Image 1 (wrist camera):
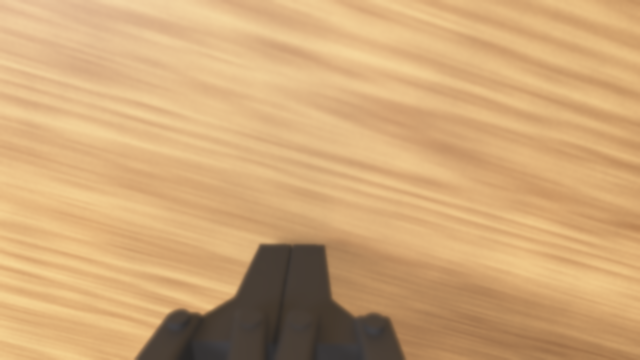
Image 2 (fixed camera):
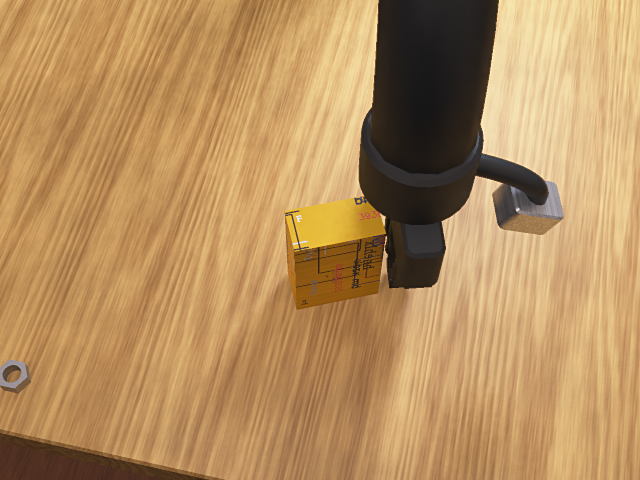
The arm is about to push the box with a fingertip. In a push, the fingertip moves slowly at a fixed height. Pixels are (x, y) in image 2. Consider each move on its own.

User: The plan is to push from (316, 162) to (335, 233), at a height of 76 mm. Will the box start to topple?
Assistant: Yes

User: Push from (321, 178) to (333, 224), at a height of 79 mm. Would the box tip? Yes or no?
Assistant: Yes
